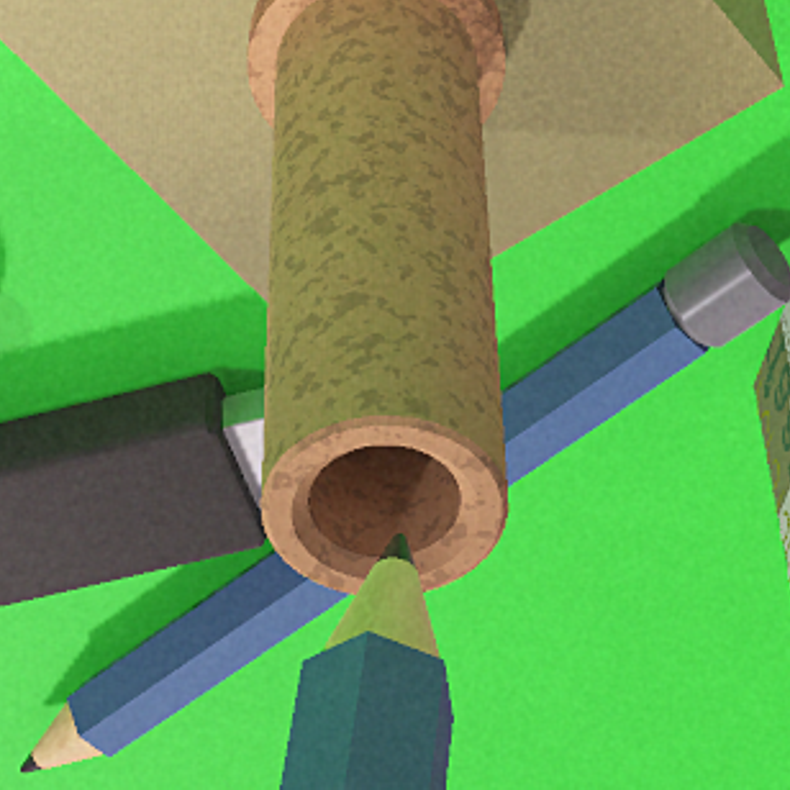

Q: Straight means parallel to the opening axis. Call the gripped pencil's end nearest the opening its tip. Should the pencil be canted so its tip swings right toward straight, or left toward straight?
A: Left

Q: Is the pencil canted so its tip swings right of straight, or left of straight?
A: Right

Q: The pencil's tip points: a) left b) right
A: b

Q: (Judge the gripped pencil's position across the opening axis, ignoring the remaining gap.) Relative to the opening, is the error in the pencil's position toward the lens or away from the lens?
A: Toward the lens

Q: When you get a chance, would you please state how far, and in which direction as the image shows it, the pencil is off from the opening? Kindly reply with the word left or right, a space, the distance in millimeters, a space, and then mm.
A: right 1 mm

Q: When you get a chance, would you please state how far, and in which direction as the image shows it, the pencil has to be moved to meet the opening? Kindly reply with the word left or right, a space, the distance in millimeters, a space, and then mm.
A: left 1 mm
